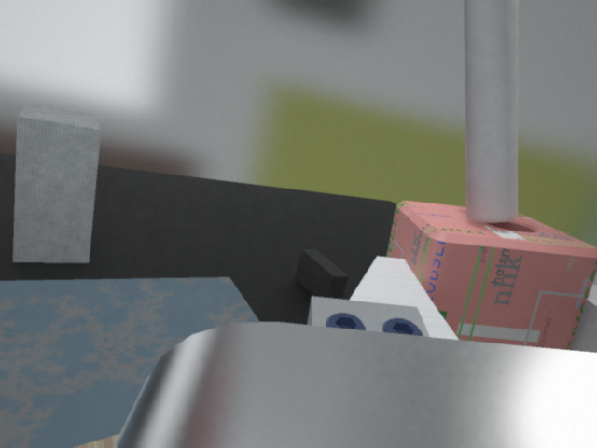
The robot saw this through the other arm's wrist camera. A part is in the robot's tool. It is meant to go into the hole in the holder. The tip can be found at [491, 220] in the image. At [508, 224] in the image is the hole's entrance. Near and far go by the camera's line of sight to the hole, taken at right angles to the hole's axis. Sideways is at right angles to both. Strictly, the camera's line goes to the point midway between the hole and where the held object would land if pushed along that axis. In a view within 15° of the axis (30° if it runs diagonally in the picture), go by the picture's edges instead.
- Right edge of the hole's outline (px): [536, 230]
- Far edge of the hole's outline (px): [508, 219]
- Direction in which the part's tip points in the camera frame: [0.06, 0.99, 0.10]
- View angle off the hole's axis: 79°
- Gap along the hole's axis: 1.4 mm
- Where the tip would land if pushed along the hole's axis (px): [489, 226]
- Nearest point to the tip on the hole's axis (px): [509, 218]
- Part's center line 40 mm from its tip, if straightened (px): [543, 18]

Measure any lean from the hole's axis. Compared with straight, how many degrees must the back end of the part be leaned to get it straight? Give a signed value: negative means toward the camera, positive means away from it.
-4°

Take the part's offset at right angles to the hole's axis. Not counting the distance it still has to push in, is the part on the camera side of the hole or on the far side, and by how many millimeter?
On the camera side, 6.9 mm.

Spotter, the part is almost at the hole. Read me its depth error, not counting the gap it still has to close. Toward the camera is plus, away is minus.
+6.9 mm
